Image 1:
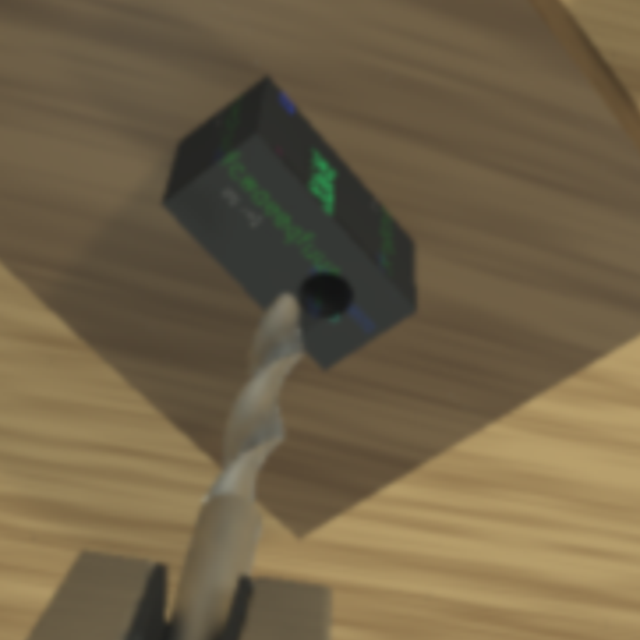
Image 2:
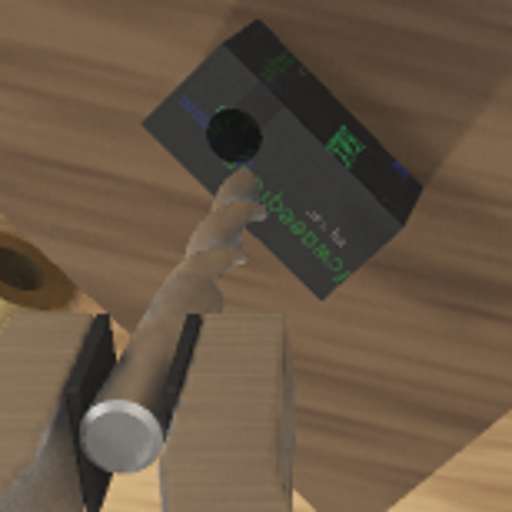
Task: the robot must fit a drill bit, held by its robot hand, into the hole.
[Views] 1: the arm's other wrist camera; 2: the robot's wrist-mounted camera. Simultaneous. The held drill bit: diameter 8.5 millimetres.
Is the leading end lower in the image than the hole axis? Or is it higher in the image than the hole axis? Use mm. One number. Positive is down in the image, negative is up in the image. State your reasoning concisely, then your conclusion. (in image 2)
Leading end at (248, 192), hole at (234, 136)
Gap along the axis ≈ 15.2 mm
Pushed straight in, it lands at (270, 167)
Its miss has a component of 30.2 px down in the image
Scale that way ≈ 5.74 px/mm
Offset = 30.2 / 5.74 = 5.3 mm
So: 5.3
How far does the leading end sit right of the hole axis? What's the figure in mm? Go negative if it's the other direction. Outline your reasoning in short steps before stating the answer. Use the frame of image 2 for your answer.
Leading end at (248, 192), hole at (234, 136)
Gap along the axis ≈ 15.2 mm
Pushed straight in, it lands at (270, 167)
Its miss has a component of 34.9 px right
Scale that way ≈ 5.84 px/mm
Offset = 34.9 / 5.84 = 6.0 mm
So: 6.0
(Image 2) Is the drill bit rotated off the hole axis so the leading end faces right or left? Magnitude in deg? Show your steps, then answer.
Leading end at (248, 192)
50 mm back along its center line: (190, 304)
If it were straight, that would be at (149, 303)
The difference has a component of 40.2 px right
At about 7.73 px/mm, that's 40.2 / 7.73 = 5.2 mm
Its tail end leans asin(5.2 / 50) = 6° that way, so its leading end points left
So: 6° left
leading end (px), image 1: (287, 315)
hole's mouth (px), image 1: (325, 295)
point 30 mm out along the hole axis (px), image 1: (319, 400)
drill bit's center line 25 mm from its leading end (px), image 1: (261, 407)
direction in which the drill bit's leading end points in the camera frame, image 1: [0.01, -0.65, 0.76]
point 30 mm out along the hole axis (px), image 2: (181, 185)
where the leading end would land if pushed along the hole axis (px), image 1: (292, 266)
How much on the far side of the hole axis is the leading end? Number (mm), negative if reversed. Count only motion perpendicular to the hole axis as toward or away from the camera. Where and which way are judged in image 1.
-5.3
